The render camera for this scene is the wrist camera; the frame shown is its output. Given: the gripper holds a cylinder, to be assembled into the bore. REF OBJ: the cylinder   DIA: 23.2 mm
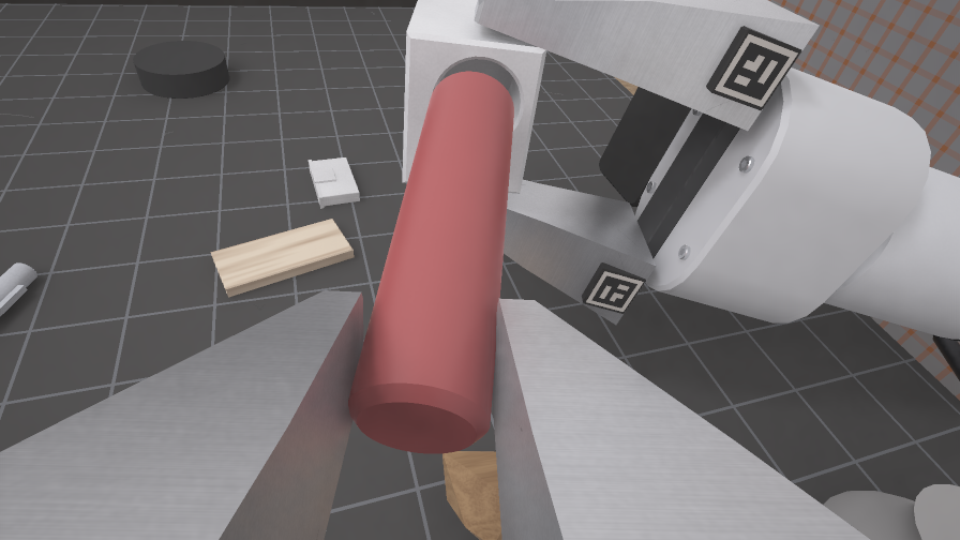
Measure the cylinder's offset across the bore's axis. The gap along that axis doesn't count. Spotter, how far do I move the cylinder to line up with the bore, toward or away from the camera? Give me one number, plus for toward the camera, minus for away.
-3.7 mm
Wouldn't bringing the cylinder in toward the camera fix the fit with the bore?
No
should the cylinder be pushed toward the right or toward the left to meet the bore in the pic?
toward the right
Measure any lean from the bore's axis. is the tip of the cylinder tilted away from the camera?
no
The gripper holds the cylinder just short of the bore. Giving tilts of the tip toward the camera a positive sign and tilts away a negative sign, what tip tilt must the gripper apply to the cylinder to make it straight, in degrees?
-11°
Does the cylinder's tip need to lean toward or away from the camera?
It needs to lean away from the camera.
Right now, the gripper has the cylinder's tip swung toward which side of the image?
Right
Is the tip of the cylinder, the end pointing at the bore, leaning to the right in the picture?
Yes
